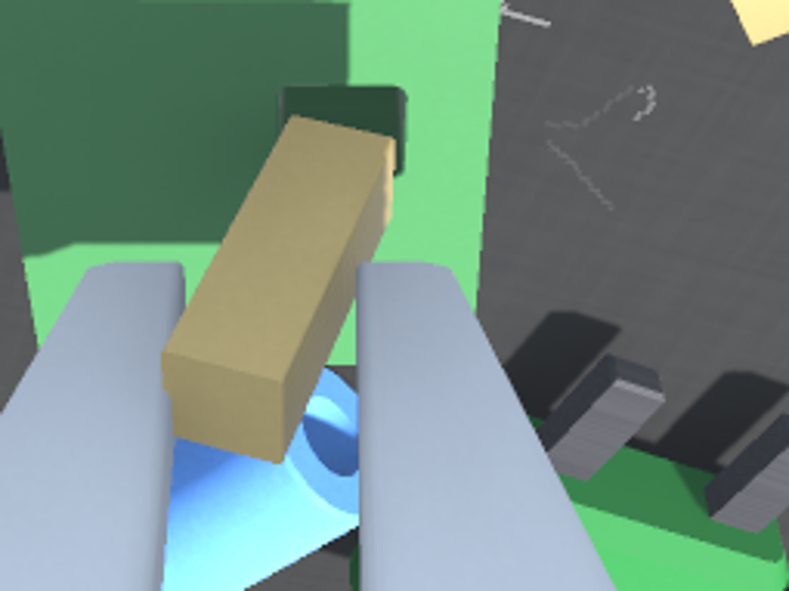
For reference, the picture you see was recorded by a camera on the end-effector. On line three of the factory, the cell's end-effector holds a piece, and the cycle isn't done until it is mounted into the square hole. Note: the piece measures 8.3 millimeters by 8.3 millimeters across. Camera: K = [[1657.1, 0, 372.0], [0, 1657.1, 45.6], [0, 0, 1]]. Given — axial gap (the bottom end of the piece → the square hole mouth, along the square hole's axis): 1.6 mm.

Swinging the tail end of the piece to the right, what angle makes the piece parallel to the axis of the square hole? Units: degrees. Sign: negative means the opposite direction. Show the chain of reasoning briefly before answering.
Tip at (341, 167)
20 mm back along its center line: (248, 356)
If it were straight, that would be at (343, 375)
The difference has a component of 95.1 px to the left
At about 14.95 px/mm, that's 95.1 / 14.95 = 6.4 mm
Its tail end leans asin(6.4 / 20) = 19° that way, so its tip points to the right
So: 19
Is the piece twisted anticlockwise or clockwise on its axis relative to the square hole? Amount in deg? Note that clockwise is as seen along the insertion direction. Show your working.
Across its tip, its midline runs from (289, 155) to (393, 179)
Matched to the square hole, that would run from (289, 156) to (393, 179)
So it's rolled about 1° clockwise
So: clockwise, 1°
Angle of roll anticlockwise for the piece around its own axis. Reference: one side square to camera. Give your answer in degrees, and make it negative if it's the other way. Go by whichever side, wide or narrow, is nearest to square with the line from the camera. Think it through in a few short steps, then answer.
Across its tip, its midline runs from (289, 155) to (393, 179)
Square to the camera, that would run from (292, 143) to (390, 191)
So it's rolled about 18° anticlockwise
So: 18
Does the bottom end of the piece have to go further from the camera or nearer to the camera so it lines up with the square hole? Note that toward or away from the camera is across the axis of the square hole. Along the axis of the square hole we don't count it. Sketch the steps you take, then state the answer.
Tip at (341, 167), square hole at (342, 134)
Gap along the axis ≈ 1.6 mm
Pushed straight in, it lands at (340, 153)
Its miss has a component of 19.0 px further from the camera
Scale that way ≈ 9.58 px/mm
Offset = 19.0 / 9.58 = 2.0 mm
So: nearer
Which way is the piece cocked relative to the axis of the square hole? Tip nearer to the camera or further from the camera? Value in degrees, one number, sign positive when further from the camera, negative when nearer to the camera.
2
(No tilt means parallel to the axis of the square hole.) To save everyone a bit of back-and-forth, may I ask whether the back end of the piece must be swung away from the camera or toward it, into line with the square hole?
Away
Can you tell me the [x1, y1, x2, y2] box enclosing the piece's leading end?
[289, 114, 395, 219]
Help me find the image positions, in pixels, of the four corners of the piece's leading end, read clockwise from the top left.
(289, 114), (395, 138), (391, 219), (289, 195)
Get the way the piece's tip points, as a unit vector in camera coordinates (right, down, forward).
[0.30, -0.58, 0.76]
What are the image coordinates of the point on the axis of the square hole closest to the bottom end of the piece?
(342, 148)
